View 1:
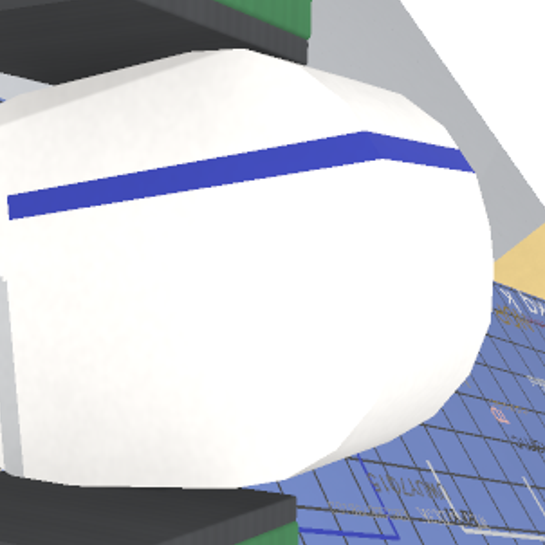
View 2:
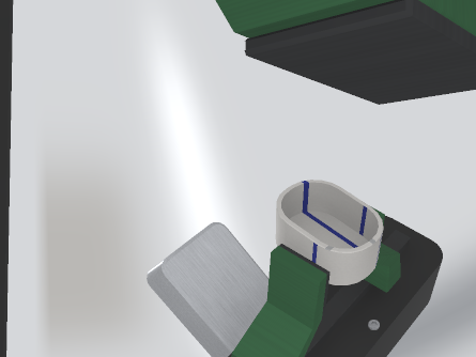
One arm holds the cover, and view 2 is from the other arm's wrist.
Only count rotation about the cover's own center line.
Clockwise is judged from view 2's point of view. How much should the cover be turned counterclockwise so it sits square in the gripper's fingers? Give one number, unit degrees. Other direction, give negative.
6.7
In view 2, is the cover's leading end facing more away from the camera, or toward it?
toward
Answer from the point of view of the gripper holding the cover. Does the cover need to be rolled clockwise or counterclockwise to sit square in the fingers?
clockwise
